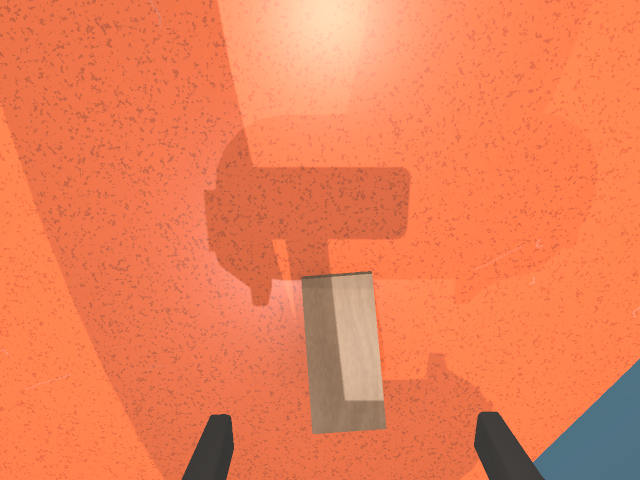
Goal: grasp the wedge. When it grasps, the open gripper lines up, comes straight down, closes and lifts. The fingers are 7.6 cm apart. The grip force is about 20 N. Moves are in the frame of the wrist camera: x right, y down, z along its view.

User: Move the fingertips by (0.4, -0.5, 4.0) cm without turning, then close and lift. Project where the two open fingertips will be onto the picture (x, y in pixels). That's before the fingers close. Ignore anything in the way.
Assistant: (263, 375) and (449, 373)

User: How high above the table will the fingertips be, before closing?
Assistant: 2.3 cm

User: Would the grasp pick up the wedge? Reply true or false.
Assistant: false

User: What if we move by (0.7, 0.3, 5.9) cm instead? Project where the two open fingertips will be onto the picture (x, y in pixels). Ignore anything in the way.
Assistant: (275, 381) and (443, 379)

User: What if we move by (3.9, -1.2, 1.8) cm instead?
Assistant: (351, 376) and (565, 374)
